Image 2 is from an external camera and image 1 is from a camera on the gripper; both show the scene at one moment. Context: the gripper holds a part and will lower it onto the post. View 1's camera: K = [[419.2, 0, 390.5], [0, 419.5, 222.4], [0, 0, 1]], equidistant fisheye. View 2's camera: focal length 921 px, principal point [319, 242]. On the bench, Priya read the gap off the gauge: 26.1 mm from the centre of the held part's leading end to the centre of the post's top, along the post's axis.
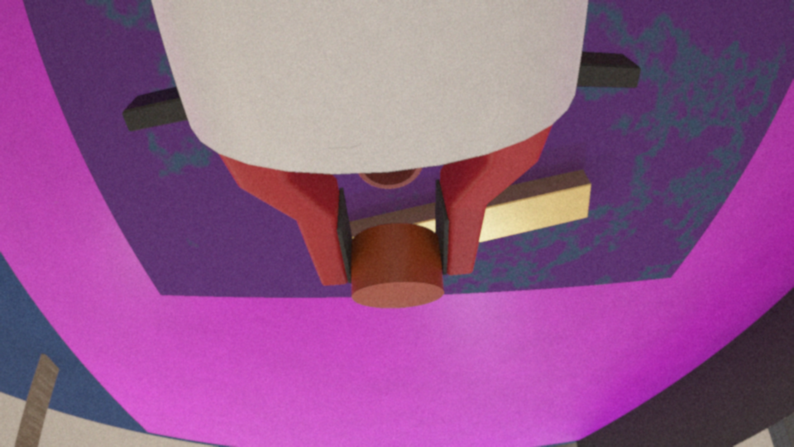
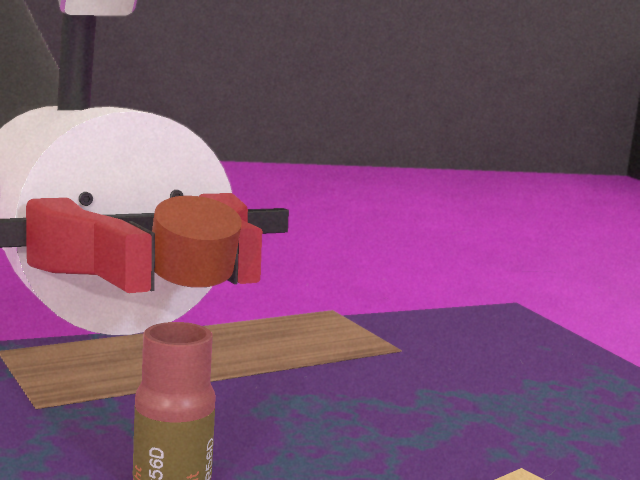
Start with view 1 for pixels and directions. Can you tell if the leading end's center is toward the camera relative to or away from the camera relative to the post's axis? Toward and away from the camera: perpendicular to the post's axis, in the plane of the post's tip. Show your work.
View 1: leading end at [395, 242], post at [389, 164]
View 2: leading end at [191, 264], post at [178, 333]
Let g be the gap along the axis, d the offset away from view 1's camera, and s the offset to the right in view 1
s ≈ -0.2 mm
In view 1 it looks 23.4 mm out along the axis: 0.62 g + 0.78 d = 23.4
In view 2 it looks 21.5 mm out along the axis: 0.94 g - 0.32 d + 0.13 s = 21.5
Solving: g = 26.1 mm, d = 9.3 mm
=> Away

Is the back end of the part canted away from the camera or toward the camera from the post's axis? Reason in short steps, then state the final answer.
Leading end at [395, 242]
10 mm back along its center line: [396, 273]
If it were straight, that would be at [397, 268]
The difference has a component of 6.1 px away from the camera
At about 2.08 px/mm, that's 6.1 / 2.08 = 2.9 mm
Its back end leans asin(2.9 / 10) = 17° that way, so its leading end points toward the camera
=> Away

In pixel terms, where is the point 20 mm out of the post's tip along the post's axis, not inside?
[393, 206]

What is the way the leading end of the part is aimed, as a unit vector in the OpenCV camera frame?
[-0.04, -0.89, 0.44]

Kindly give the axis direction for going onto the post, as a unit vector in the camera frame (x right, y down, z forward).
[-0.05, -0.72, 0.69]

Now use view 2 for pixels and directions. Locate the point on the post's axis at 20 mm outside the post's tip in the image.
[180, 274]

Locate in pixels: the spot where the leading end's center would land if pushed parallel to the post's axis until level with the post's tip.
[187, 342]

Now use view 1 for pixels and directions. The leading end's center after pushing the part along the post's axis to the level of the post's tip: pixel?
[390, 184]
